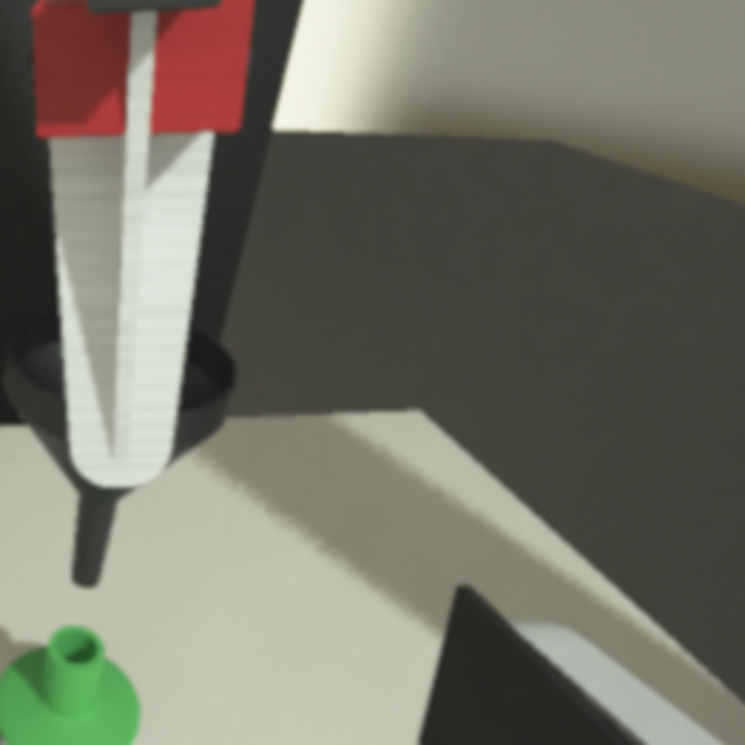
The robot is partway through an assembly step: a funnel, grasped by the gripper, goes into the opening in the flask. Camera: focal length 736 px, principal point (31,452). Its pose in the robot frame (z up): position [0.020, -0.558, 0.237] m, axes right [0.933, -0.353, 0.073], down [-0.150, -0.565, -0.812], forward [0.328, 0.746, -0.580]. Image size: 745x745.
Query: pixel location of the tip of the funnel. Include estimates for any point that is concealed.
(85,577)
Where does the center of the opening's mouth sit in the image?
(76,647)
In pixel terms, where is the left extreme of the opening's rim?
(55,643)
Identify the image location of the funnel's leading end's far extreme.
(87,567)
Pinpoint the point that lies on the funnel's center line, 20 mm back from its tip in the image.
(93,528)
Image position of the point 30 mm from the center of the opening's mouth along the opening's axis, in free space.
(87,579)
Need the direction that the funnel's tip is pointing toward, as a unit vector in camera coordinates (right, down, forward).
[-0.07, 0.81, 0.58]
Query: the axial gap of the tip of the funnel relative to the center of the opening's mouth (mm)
24.3
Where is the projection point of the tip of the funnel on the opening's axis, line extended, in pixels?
(85,593)
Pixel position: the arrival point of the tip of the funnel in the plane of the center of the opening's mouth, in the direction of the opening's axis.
(76,631)
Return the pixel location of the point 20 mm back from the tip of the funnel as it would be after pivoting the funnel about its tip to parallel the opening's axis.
(93,528)
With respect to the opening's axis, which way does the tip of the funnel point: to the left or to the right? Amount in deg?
0.0°
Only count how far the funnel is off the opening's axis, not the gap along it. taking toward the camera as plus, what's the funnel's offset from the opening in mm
-6.4 mm
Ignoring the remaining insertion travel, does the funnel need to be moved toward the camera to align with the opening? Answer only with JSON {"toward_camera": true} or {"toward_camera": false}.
{"toward_camera": true}
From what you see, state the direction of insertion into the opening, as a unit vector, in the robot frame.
[0.00, 0.00, -1.00]
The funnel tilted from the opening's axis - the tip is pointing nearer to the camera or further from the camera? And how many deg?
0.0°
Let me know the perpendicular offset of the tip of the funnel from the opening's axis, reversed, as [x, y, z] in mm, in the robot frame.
[-2.6, -5.8, 0.0]
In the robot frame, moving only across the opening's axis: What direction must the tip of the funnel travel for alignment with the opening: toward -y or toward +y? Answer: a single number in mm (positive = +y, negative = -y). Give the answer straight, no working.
-5.8
